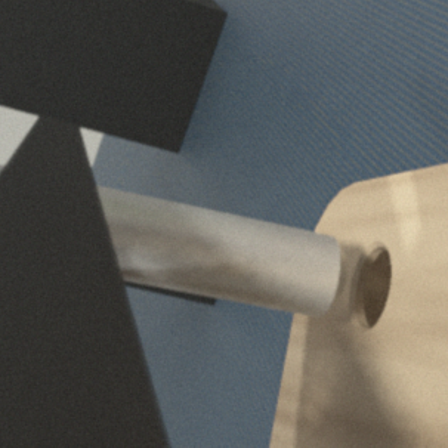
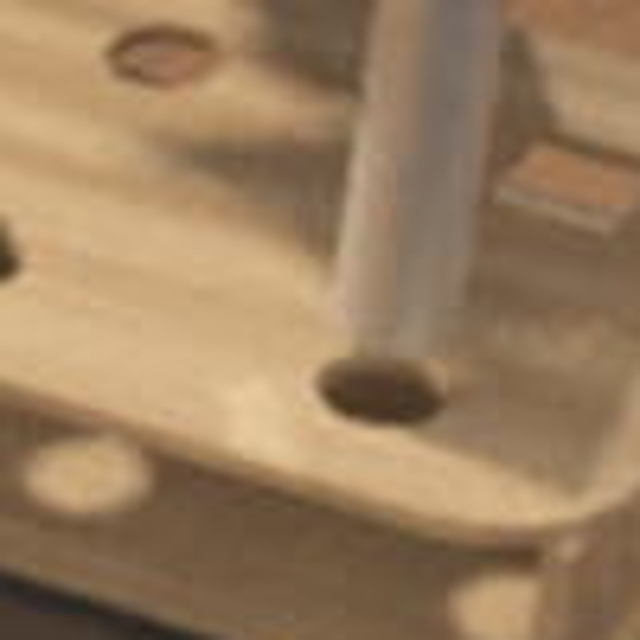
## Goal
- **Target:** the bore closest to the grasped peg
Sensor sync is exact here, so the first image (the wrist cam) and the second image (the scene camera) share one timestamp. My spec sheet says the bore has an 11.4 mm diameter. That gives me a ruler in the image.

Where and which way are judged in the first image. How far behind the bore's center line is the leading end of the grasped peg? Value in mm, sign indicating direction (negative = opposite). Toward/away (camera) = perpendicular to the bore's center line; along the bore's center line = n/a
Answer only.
0.0
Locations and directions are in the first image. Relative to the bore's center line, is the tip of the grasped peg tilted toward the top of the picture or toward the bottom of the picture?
up
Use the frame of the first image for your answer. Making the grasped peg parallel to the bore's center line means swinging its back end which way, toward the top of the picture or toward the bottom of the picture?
up
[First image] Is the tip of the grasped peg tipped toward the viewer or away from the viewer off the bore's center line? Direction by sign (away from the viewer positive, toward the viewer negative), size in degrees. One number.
-4
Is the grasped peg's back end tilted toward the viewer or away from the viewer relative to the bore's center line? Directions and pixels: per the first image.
away
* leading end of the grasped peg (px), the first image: (336, 278)
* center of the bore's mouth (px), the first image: (369, 286)
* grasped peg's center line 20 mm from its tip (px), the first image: (199, 250)
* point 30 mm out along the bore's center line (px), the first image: (169, 237)
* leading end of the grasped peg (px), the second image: (390, 338)
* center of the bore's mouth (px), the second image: (385, 388)
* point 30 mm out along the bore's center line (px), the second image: (407, 96)
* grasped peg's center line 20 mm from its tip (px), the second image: (421, 145)
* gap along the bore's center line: 5.3 mm
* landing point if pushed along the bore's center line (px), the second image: (386, 388)
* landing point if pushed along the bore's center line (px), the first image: (369, 286)
